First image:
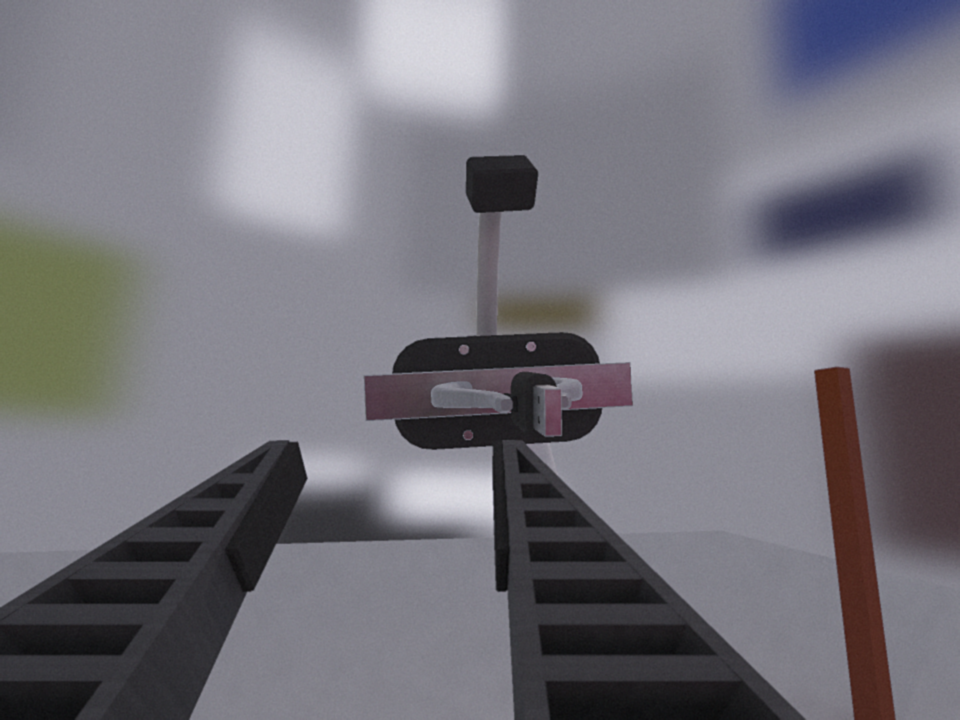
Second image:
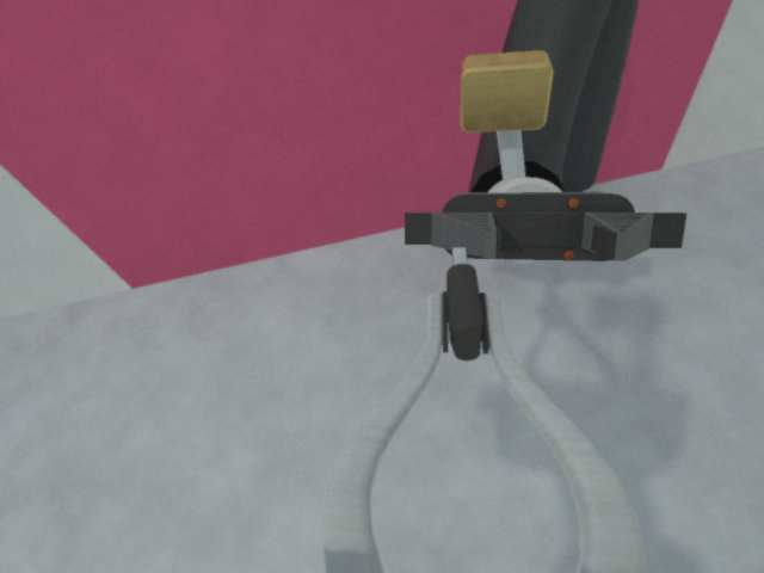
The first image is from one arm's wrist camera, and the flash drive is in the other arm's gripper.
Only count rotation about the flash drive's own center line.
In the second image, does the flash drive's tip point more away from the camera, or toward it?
away
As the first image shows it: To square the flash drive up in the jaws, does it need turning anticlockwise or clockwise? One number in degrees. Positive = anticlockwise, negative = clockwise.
2.0
